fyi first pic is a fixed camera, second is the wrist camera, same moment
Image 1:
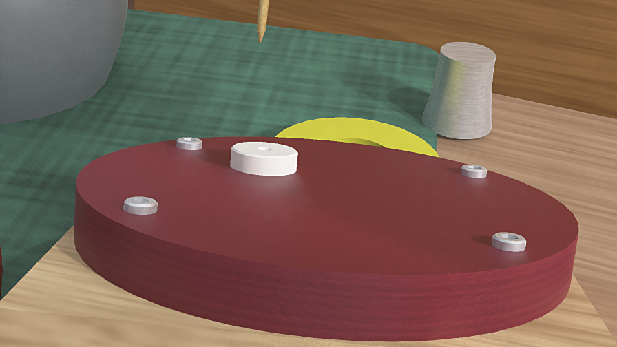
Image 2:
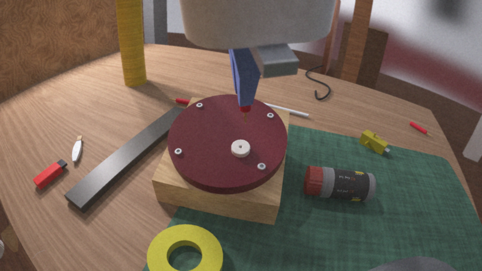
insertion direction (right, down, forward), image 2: [-0.01, 0.65, 0.76]
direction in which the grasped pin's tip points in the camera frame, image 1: [-0.11, 0.98, 0.19]
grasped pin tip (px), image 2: (245, 123)
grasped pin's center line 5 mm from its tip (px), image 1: (262, 20)
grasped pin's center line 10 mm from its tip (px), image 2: (245, 114)
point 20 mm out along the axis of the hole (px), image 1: (272, 60)
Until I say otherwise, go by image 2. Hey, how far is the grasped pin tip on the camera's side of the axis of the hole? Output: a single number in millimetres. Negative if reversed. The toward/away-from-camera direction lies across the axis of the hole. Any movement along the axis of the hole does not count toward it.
-2.7
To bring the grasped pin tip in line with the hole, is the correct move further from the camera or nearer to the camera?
nearer
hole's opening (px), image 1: (264, 148)
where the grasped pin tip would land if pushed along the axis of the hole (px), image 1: (251, 150)
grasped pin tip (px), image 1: (259, 43)
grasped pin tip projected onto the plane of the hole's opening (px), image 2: (244, 143)
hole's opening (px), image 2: (240, 146)
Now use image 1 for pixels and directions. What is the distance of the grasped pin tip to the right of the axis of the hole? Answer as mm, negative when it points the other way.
-2.9
